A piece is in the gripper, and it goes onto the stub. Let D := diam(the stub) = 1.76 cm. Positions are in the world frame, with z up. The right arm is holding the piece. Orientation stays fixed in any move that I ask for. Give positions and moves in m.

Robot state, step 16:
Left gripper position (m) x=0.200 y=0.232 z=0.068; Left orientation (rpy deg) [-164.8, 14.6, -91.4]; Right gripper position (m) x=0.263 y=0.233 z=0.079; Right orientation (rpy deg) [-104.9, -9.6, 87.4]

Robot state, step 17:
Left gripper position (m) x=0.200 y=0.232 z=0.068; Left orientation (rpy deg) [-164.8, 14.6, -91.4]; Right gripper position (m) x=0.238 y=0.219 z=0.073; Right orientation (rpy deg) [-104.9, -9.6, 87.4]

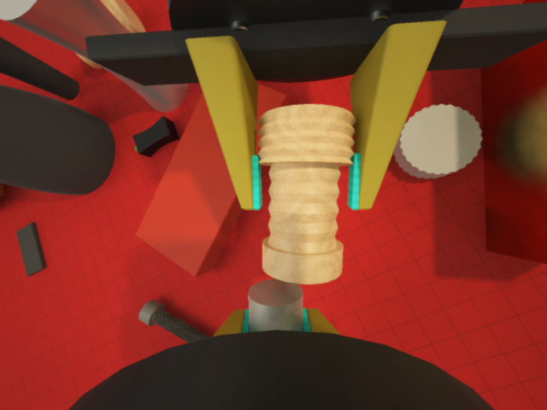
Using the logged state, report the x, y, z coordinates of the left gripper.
x=0.200 y=0.232 z=0.068

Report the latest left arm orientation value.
[-164.8, 14.6, -91.4]

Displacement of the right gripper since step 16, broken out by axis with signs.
x=-0.025 y=-0.014 z=-0.006
